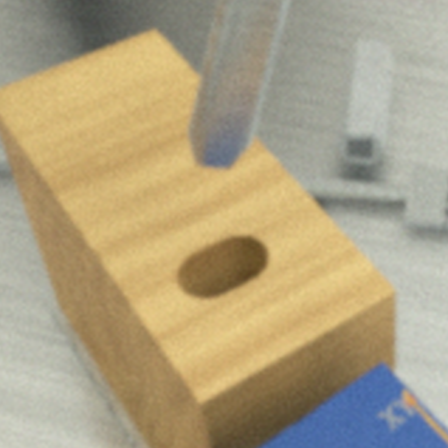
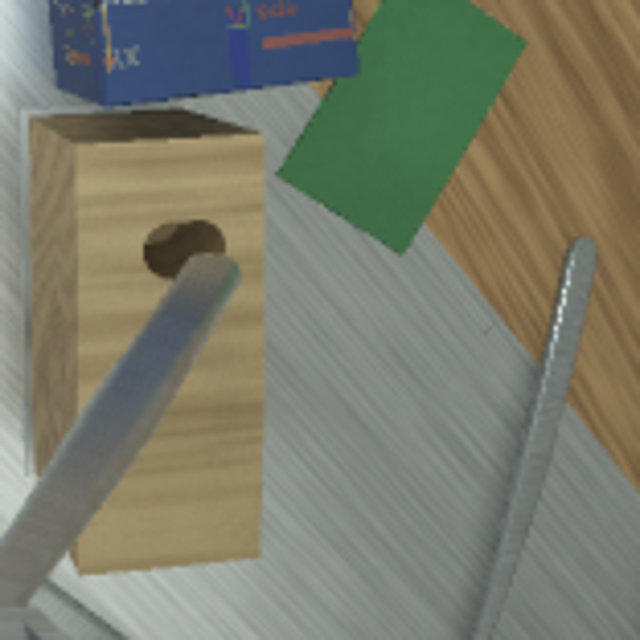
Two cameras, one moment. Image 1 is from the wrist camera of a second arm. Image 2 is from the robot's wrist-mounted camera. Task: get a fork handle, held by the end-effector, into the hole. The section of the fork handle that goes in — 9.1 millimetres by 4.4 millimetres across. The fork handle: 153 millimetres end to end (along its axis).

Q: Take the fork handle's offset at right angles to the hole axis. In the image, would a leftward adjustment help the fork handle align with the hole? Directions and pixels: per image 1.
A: Yes

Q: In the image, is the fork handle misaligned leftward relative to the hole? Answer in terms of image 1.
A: No

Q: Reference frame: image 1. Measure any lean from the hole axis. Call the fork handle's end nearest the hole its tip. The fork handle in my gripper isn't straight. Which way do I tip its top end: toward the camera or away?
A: Toward the camera.

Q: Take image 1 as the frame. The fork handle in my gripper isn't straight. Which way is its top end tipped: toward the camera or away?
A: Away from the camera.

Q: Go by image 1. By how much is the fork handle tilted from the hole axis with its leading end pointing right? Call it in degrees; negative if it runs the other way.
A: -21

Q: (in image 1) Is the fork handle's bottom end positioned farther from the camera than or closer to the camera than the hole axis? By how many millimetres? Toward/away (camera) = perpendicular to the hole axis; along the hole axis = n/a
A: Closer, 1.7 mm

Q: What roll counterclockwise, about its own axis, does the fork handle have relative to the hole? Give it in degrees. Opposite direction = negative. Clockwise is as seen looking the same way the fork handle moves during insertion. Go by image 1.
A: -12

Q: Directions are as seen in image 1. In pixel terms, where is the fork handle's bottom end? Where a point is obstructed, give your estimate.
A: (213, 163)

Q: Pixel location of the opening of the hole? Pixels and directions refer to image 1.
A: (223, 266)

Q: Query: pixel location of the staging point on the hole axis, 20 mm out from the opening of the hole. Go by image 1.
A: (208, 172)

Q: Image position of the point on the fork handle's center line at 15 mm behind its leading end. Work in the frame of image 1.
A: (239, 61)

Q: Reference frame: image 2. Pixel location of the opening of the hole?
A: (184, 249)

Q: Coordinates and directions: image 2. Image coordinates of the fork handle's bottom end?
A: (218, 262)

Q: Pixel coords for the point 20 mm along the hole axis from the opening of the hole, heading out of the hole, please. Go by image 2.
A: (214, 271)

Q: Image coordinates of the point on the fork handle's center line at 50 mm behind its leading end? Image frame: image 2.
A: (133, 398)

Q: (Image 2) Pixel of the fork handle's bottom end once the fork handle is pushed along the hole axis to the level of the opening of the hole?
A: (183, 239)

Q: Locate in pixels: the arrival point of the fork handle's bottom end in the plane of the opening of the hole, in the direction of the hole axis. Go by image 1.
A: (230, 273)

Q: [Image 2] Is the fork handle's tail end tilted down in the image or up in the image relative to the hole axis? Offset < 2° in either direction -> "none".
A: Down

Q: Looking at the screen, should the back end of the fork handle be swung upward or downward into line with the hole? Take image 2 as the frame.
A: upward

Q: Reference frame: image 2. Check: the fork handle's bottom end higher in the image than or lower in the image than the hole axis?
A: Higher

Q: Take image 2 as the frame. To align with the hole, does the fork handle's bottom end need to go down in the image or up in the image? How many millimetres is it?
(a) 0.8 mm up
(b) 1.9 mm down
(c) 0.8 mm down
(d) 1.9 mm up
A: b

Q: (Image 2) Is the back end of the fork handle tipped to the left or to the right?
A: left

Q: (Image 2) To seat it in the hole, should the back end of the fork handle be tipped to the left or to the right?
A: right
